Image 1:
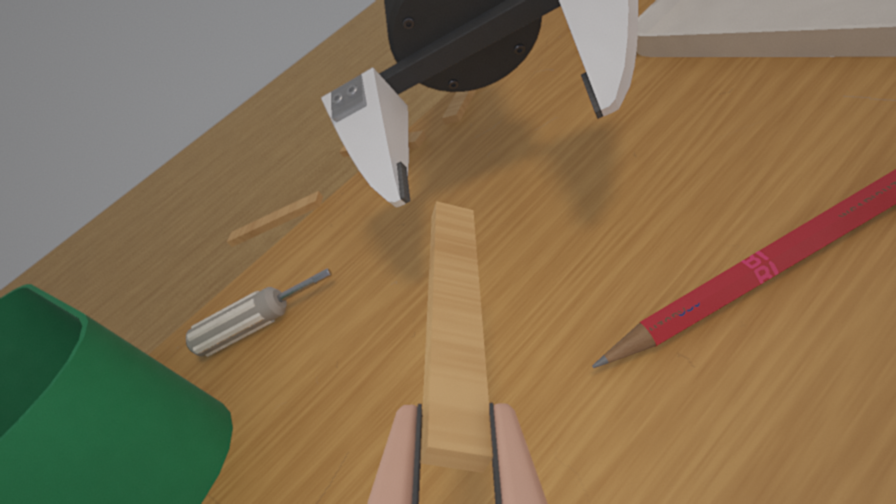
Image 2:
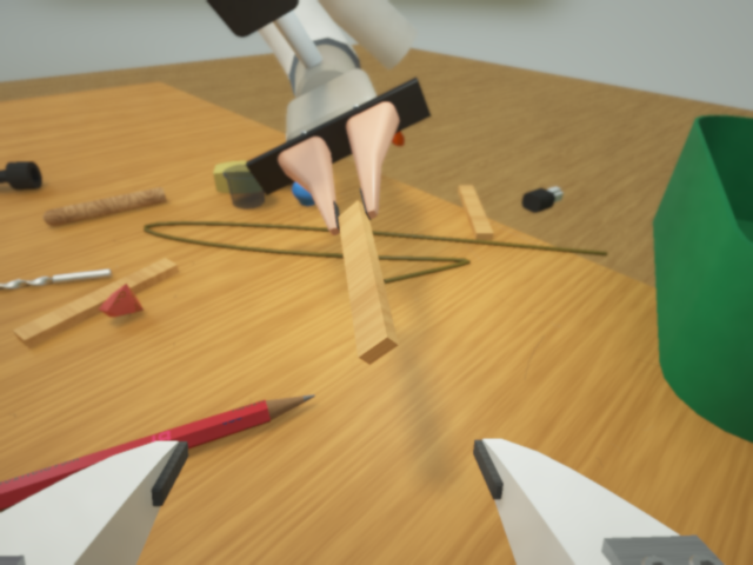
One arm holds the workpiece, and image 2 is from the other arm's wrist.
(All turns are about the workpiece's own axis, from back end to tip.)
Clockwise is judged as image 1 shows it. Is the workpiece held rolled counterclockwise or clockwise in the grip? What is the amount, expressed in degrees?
Clockwise, 17.0 deg

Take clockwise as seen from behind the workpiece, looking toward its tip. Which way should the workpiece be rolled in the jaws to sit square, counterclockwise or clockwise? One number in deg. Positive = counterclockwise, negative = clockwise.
17.0

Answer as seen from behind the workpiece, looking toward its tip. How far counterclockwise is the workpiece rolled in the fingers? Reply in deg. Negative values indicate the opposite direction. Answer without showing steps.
-17.0

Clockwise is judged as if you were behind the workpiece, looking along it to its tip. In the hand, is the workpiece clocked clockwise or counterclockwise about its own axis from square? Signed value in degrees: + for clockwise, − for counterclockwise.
17.0
